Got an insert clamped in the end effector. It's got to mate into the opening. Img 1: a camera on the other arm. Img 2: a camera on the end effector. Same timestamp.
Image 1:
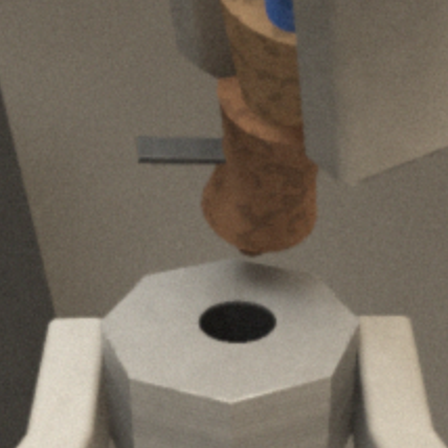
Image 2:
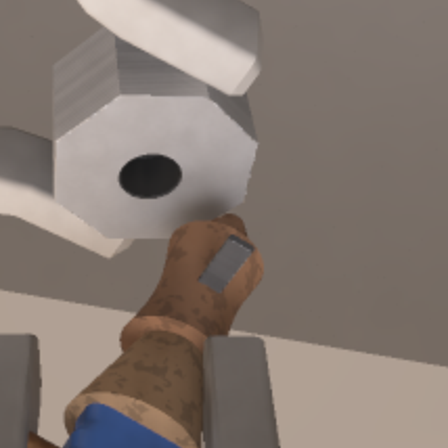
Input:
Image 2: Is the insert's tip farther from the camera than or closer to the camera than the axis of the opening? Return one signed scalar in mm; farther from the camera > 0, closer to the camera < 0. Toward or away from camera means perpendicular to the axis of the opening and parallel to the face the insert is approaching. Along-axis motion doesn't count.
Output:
9.8
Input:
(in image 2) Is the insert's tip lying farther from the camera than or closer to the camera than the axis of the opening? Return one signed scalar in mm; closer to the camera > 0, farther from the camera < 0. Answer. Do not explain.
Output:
-9.8
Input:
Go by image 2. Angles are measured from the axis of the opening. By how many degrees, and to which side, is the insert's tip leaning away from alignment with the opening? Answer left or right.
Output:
24 degrees, right
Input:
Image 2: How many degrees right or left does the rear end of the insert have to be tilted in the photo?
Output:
24° right.
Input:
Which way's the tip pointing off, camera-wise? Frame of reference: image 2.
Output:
Away from the camera.
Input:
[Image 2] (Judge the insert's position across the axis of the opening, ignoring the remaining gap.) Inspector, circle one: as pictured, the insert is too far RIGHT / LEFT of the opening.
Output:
Right
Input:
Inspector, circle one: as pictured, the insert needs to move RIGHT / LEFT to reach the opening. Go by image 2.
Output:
Left
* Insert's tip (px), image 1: (250, 245)
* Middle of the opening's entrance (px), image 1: (237, 321)
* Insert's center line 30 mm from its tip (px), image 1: (289, 67)
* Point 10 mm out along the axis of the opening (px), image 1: (237, 243)
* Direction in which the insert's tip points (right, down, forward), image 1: [-0.13, 0.60, 0.79]
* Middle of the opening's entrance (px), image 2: (150, 177)
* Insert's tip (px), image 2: (232, 223)
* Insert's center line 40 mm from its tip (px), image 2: (131, 441)
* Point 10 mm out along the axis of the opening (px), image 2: (156, 231)
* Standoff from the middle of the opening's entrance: 2.1 mm
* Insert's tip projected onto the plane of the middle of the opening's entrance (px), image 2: (229, 212)
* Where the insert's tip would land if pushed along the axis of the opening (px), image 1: (250, 260)
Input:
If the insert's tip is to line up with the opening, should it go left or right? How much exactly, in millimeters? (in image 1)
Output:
Left, 1.6 mm
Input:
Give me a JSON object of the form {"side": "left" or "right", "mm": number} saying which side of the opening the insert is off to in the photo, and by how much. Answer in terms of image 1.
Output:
{"side": "right", "mm": 1.6}
